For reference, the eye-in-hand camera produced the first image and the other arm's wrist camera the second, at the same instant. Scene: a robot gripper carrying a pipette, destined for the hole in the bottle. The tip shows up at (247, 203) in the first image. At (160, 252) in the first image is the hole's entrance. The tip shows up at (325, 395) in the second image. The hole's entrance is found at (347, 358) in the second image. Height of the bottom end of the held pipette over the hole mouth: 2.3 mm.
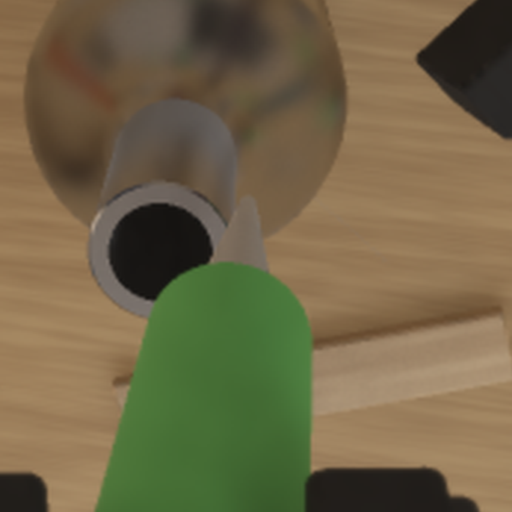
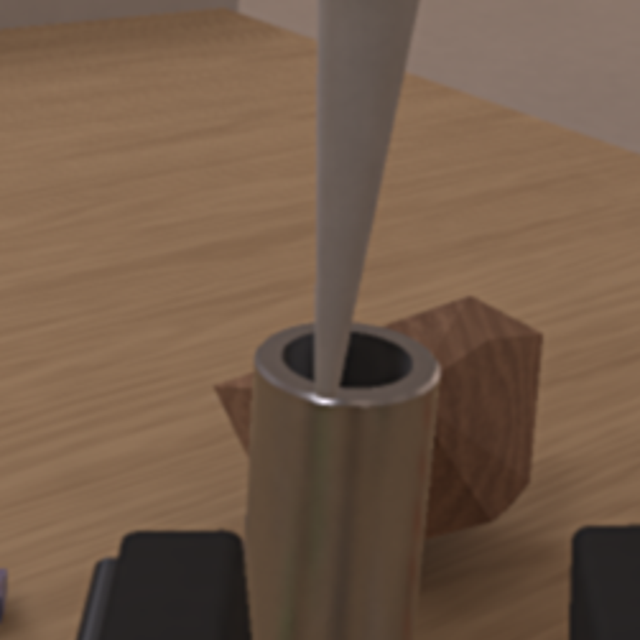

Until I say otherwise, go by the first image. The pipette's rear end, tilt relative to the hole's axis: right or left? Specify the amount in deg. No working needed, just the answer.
3° left
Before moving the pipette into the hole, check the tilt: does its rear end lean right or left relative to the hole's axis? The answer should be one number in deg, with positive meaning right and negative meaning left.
-3
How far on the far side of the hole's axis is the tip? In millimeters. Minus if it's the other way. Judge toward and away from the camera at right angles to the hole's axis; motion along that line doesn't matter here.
-8.0
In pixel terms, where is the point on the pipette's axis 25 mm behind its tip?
(237, 273)
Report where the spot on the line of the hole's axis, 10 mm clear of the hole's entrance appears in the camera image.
(156, 280)
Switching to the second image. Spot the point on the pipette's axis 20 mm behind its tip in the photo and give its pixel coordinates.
(348, 178)
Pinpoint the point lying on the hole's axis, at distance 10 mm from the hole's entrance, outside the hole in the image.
(354, 262)
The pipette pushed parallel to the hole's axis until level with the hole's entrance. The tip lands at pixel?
(324, 419)
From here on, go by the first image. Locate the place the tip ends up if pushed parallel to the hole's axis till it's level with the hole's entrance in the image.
(247, 197)
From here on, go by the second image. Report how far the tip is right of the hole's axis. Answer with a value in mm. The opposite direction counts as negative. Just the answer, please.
-1.7
